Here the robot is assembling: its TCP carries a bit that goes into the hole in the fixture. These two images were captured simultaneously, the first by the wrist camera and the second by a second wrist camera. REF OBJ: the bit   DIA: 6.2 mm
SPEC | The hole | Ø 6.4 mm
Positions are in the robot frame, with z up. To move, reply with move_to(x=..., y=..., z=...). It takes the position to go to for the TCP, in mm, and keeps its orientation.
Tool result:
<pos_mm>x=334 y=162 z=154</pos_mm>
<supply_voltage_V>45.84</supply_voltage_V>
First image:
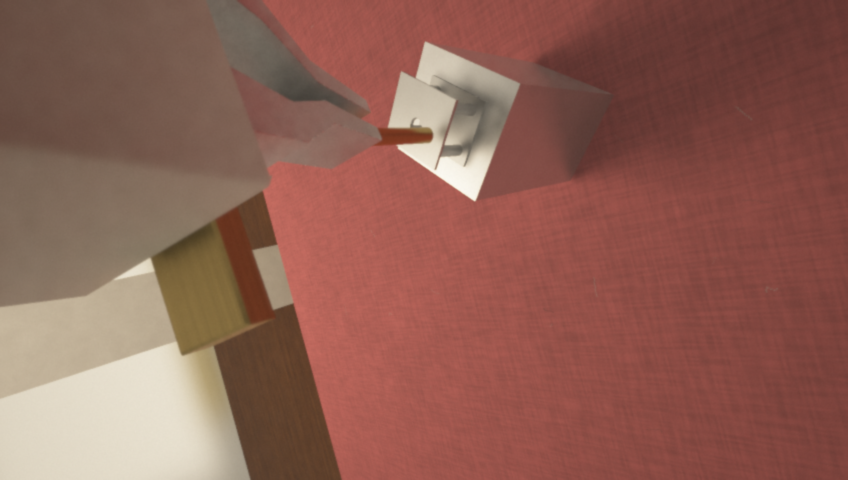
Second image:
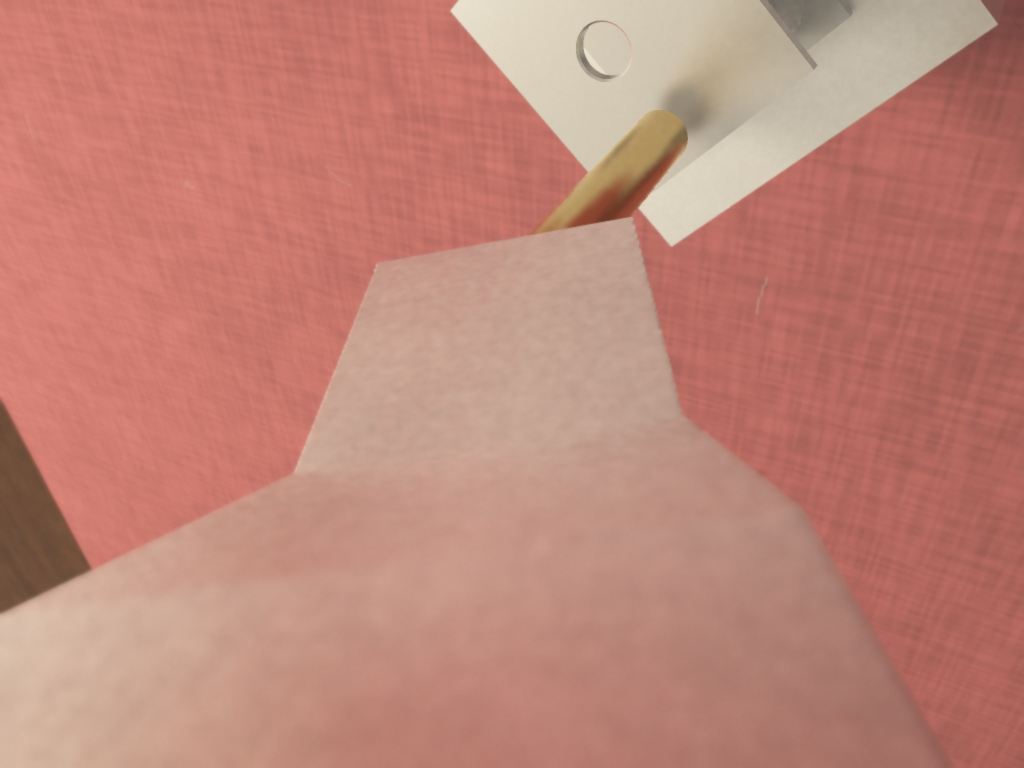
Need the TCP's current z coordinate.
154
